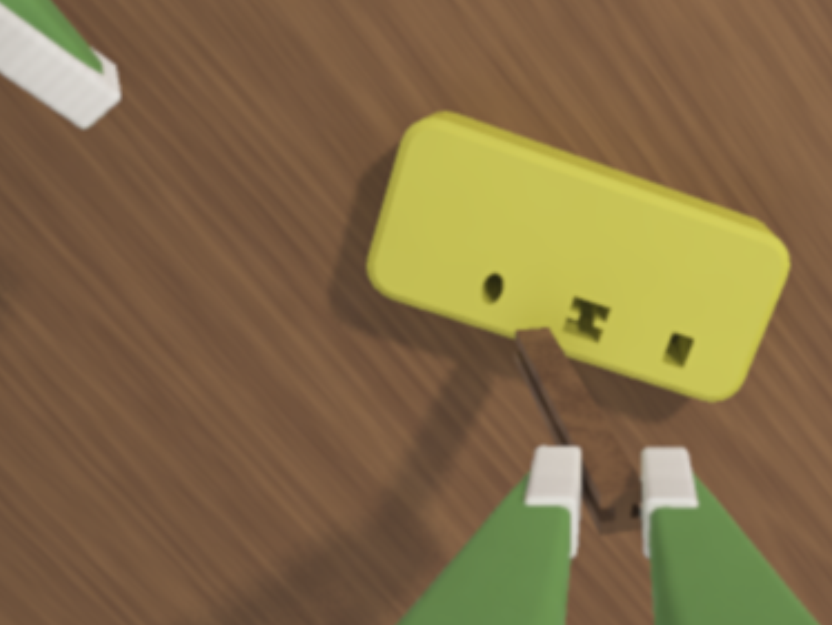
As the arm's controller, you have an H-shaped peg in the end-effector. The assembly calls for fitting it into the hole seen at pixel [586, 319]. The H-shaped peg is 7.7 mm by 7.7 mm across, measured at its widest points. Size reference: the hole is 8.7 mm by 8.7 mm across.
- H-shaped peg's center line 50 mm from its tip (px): (592, 455)
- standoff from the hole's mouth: 1.6 mm
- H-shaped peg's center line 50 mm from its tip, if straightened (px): (517, 429)
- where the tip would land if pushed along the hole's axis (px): (532, 342)

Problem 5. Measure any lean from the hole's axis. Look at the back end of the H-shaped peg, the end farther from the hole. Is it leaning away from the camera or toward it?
Away

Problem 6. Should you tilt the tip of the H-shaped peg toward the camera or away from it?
away

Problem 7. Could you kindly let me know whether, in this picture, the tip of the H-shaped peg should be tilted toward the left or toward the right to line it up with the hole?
The tip should be tilted toward the right.

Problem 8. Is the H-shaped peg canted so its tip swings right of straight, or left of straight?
Left

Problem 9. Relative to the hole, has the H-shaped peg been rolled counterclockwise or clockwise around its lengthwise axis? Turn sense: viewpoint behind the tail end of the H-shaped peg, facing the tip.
counterclockwise

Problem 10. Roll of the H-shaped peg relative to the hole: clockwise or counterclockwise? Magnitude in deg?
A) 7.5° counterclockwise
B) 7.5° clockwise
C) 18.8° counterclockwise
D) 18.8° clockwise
C

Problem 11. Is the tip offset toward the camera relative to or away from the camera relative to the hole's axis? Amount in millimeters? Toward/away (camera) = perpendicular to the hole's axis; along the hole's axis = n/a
away, 6.2 mm

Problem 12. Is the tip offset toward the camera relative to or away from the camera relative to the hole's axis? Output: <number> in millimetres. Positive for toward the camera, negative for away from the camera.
-6.2
